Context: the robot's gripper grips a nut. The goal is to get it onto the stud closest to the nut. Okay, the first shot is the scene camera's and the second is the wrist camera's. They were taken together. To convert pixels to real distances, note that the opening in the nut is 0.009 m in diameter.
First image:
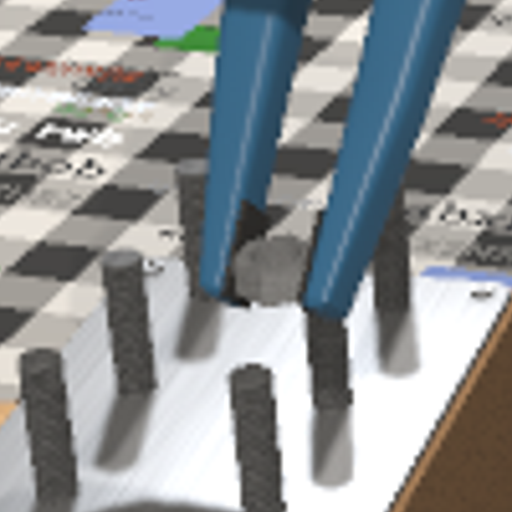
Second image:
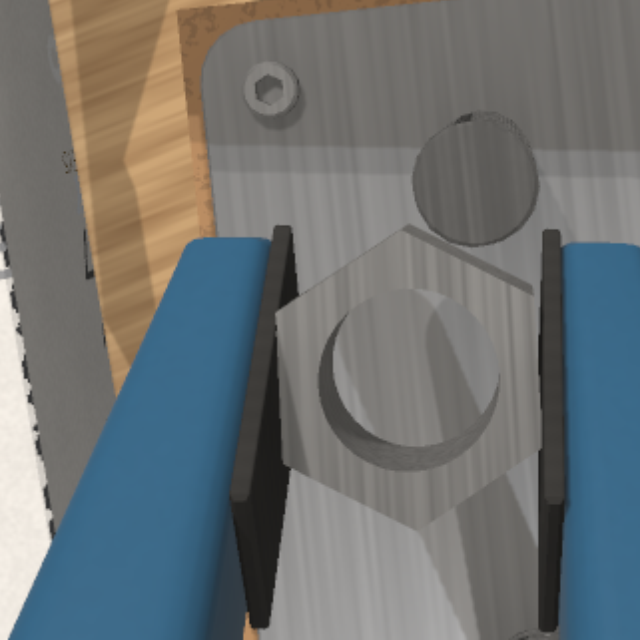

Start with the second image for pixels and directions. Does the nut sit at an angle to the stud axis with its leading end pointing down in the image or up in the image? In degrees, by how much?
2° down
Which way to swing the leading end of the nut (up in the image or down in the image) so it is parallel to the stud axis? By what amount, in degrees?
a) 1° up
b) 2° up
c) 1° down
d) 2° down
b
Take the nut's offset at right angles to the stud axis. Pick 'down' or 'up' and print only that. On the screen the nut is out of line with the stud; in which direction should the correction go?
up
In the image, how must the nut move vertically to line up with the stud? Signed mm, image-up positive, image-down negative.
+9 mm
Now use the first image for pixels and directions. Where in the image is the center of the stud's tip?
(249, 373)
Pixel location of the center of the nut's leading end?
(279, 288)
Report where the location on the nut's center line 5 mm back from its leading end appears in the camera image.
(276, 262)
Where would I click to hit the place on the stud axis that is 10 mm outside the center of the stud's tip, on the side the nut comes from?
(244, 322)
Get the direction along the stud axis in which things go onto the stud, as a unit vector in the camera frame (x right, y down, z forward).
[0.01, 0.88, 0.48]
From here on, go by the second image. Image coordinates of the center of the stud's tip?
(475, 184)
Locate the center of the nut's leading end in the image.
(416, 361)
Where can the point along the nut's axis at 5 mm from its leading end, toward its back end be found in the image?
(411, 374)
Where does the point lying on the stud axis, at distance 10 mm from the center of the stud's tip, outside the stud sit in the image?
(471, 195)
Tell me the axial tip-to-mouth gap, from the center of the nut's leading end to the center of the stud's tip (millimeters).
13
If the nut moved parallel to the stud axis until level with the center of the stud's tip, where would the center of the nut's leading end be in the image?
(428, 326)
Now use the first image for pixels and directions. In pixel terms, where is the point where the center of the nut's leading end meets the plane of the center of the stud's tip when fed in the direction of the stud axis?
(286, 353)
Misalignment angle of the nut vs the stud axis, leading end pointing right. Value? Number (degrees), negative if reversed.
+1
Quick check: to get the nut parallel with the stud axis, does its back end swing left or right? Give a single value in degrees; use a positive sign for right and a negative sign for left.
+1
